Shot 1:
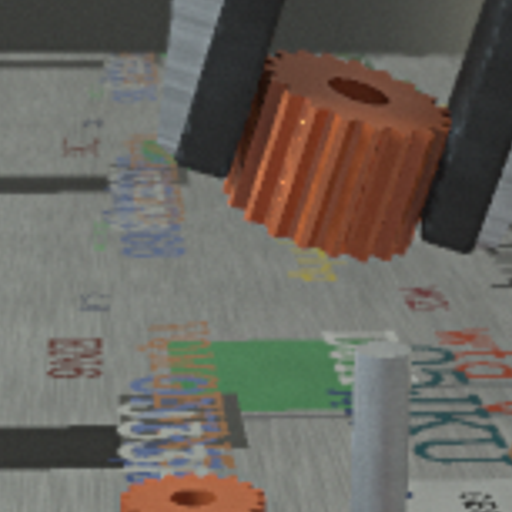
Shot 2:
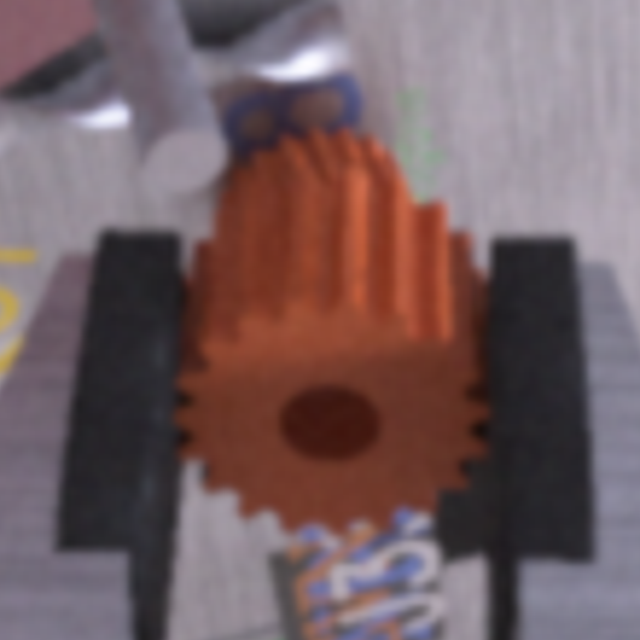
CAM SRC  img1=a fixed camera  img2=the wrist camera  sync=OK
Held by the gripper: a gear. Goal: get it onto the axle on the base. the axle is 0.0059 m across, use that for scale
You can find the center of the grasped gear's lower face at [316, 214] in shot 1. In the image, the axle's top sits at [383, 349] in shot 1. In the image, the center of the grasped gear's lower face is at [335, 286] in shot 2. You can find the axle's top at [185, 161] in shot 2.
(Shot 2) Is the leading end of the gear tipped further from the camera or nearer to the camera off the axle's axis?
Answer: Further

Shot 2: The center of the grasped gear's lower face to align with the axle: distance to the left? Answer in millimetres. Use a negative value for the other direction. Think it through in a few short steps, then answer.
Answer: Leading end at [335, 286], axle at [185, 161]
Gap along the axis ≈ 13.9 mm
Pushed straight on, it lands at [283, 146]
Its miss has a component of 97.9 px to the right
Scale that way ≈ 14.26 px/mm
Offset = 97.9 / 14.26 = 6.9 mm
=> 6.9

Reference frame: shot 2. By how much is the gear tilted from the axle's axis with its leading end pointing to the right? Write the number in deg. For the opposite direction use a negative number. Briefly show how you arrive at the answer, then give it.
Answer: Leading end at [335, 286]
10 mm back along its center line: [331, 384]
If it were straight, that would be at [376, 397]
The difference has a component of 38.1 px to the left
At about 15.66 px/mm, that's 38.1 / 15.66 = 2.4 mm
Its back end leans asin(2.4 / 10) = 14° that way, so its leading end points to the right
=> 14

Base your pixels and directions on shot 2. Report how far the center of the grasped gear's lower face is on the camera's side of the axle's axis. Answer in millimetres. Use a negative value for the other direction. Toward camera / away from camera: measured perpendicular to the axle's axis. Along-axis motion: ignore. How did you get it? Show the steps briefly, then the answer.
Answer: Shot 2: leading end at [335, 286], axle at [185, 161]
Shot 1: leading end at [316, 214], axle at [383, 349]
Let g be the gap along the axis, d the offset away from shot 2's camera, and s the offset to the right in shot 2
s ≈ 6.9 mm
In shot 2 it looks 11.0 mm out along the axis: 0.71 g + 0.7 d - 0.02 s = 11.0
In shot 1 it looks 13.4 mm out along the axis: 0.96 g + 0.28 d - 0.07 s = 13.4
Solving: g = 13.9 mm, d = 1.8 mm
=> -1.8
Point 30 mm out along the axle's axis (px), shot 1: [391, 59]
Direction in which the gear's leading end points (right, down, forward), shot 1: [-0.30, 0.89, 0.35]
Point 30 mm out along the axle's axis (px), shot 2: [292, 488]
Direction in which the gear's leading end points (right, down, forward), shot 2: [0.05, -0.64, 0.76]
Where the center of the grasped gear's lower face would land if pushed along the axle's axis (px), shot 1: [314, 347]

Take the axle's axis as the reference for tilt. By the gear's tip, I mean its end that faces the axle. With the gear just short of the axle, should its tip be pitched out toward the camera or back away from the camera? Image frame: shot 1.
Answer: Out toward the camera

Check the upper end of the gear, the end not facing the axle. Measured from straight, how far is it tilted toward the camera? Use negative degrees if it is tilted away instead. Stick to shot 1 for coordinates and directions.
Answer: 9°
